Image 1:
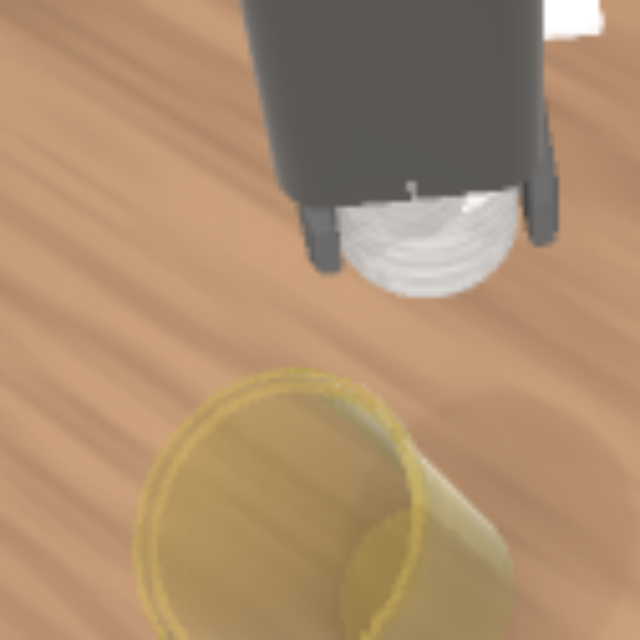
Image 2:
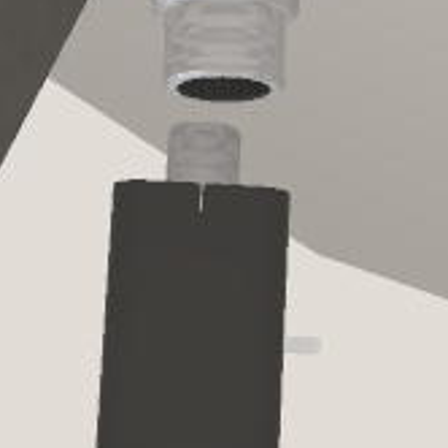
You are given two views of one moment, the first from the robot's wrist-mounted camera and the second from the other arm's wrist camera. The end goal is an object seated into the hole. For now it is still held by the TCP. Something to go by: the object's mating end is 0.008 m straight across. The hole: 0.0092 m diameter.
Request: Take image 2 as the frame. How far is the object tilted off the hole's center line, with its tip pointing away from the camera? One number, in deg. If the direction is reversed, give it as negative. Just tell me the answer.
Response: 0
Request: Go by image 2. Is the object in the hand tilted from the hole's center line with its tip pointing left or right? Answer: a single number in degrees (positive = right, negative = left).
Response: 2
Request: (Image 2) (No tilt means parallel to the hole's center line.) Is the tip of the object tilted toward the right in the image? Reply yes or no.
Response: yes
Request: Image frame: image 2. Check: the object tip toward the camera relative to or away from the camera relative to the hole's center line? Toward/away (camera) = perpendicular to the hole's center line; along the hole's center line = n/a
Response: Away
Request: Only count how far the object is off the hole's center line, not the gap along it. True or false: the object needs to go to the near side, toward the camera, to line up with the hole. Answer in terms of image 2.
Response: True
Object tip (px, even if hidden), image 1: (412, 194)
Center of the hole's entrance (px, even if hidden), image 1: (423, 79)
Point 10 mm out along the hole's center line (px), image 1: (422, 11)
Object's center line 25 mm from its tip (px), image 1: (394, 19)
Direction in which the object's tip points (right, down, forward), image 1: [0.08, 0.43, 0.90]
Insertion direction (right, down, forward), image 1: [0.05, 0.43, 0.90]
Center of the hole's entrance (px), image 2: (223, 89)
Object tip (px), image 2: (205, 130)
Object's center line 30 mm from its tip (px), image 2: (190, 405)
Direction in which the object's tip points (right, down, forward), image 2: [0.05, -0.98, 0.18]
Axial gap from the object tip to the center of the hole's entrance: 2 mm
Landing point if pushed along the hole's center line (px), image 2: (205, 114)
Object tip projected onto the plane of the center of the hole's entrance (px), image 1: (412, 204)
